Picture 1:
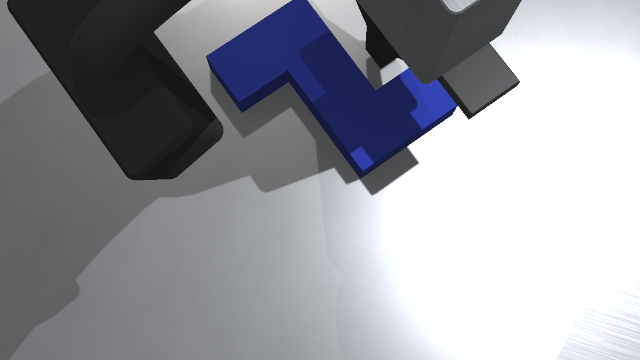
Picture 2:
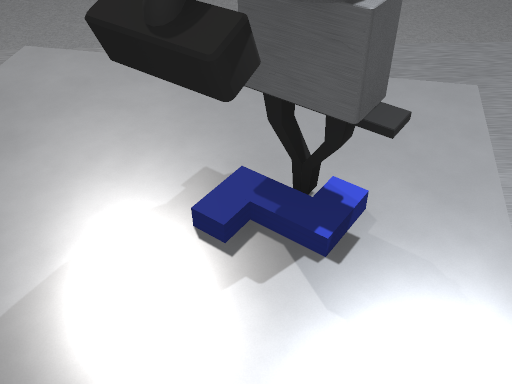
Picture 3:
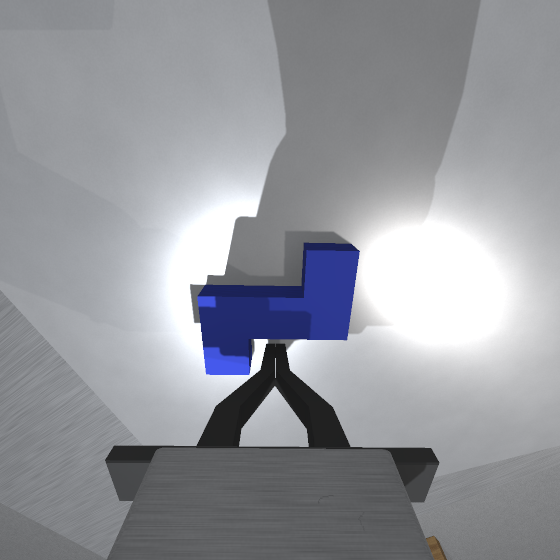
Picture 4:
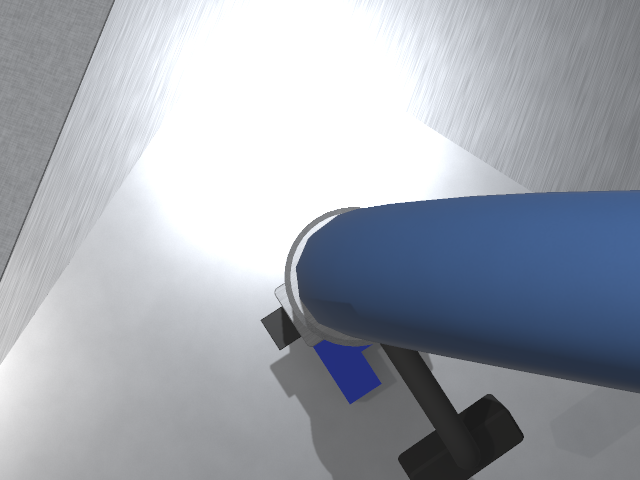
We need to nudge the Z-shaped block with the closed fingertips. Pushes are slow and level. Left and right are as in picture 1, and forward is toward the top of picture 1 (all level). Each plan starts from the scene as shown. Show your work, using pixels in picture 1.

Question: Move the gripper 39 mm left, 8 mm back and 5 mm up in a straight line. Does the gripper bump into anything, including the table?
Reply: Path of the gripper's tip: (383, 51) to (297, 65)
Height above the table: 5 mm to 9 mm
After 12 mm, a finger hits the Z-shaped block at (340, 43).
Answer: Yes.

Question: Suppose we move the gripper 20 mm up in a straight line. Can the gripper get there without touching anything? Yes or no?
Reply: Path of the gripper's tip: (383, 51) to (387, 34)
Height above the table: 5 mm to 25 mm
Nothing is in the way.
Answer: Yes
